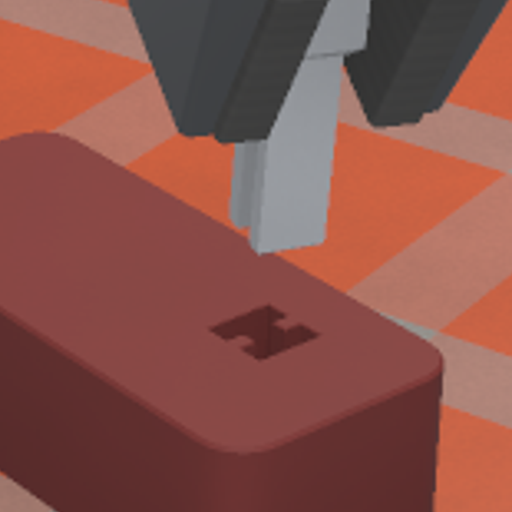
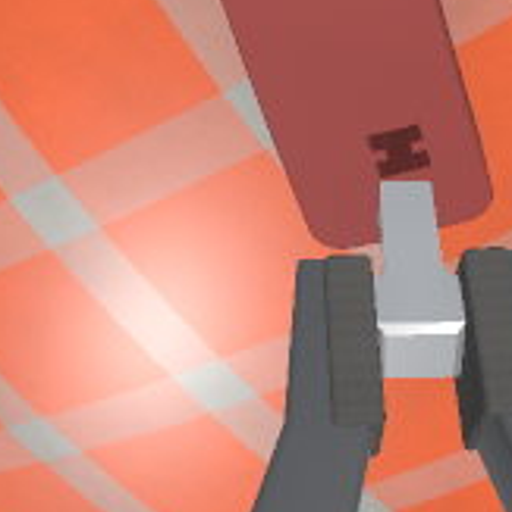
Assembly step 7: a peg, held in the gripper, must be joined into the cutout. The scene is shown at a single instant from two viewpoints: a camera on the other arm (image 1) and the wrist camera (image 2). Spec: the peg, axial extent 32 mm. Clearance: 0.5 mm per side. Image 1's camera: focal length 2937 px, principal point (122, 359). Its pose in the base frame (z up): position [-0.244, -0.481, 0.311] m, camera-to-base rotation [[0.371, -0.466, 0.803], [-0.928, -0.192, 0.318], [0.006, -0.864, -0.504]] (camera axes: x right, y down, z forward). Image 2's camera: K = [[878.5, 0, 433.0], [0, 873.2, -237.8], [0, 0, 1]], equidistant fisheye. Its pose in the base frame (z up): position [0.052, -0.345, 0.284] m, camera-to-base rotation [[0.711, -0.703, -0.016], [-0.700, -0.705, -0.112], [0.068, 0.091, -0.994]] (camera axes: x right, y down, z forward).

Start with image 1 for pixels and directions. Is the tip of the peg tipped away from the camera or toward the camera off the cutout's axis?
Away
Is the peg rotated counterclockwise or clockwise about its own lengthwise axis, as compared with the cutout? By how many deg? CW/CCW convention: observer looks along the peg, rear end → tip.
Clockwise, 17°
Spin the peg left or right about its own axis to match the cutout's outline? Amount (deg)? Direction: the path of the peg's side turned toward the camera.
Right, 17°
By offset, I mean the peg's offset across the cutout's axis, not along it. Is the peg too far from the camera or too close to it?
Too close to the camera, by 1 mm.
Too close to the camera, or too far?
Too close.
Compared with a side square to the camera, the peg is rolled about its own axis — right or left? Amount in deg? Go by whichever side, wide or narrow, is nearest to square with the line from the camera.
Right, 27°
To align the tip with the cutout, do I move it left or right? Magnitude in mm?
Left, 1 mm
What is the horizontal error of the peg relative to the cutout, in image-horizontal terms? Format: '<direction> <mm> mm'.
right 1 mm
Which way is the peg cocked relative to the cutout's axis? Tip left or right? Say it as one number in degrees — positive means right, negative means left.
-3
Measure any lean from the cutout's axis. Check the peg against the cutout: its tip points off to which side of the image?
Left
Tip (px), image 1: (275, 232)
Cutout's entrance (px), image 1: (263, 331)
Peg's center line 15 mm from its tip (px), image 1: (288, 99)
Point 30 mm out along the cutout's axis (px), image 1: (273, 60)
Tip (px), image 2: (404, 198)
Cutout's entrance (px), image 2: (399, 151)
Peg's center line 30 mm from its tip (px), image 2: (419, 347)
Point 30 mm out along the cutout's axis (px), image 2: (407, 267)
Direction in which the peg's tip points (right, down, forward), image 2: [-0.08, -0.17, 0.98]
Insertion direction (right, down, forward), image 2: [-0.07, -0.09, 0.99]
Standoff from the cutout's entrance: 12 mm
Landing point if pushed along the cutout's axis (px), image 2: (401, 158)
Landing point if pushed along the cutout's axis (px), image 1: (272, 336)
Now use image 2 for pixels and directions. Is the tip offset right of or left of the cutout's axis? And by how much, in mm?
0 mm
